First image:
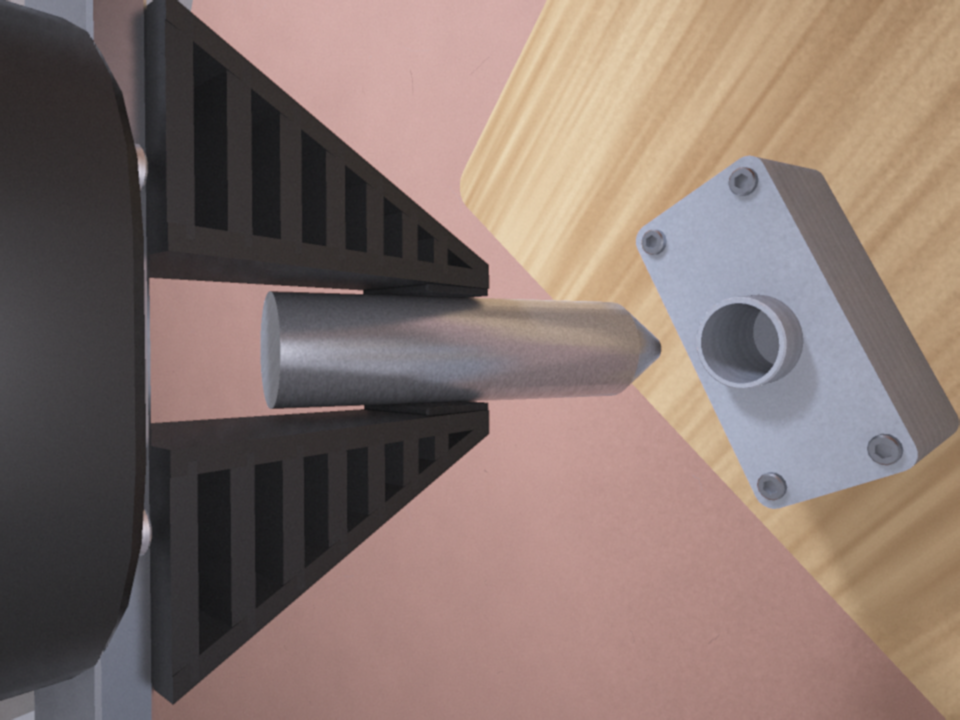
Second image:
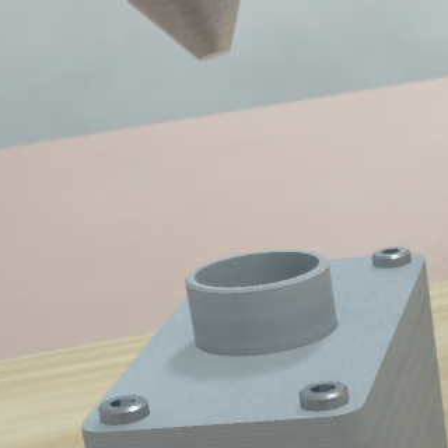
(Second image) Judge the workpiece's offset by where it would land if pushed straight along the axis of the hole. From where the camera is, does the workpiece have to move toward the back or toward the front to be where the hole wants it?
front

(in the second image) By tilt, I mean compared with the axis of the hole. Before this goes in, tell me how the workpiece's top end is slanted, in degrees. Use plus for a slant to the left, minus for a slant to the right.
+11°

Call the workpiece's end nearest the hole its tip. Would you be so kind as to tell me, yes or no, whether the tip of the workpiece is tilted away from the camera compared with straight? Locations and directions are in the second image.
No

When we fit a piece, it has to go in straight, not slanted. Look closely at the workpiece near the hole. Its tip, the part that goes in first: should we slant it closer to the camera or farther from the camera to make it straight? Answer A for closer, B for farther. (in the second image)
B

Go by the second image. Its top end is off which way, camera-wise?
Away from the camera.

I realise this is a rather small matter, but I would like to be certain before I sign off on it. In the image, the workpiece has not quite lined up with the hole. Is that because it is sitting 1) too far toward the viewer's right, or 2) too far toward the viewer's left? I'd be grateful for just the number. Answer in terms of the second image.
2

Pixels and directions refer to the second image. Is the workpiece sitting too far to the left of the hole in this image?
Yes
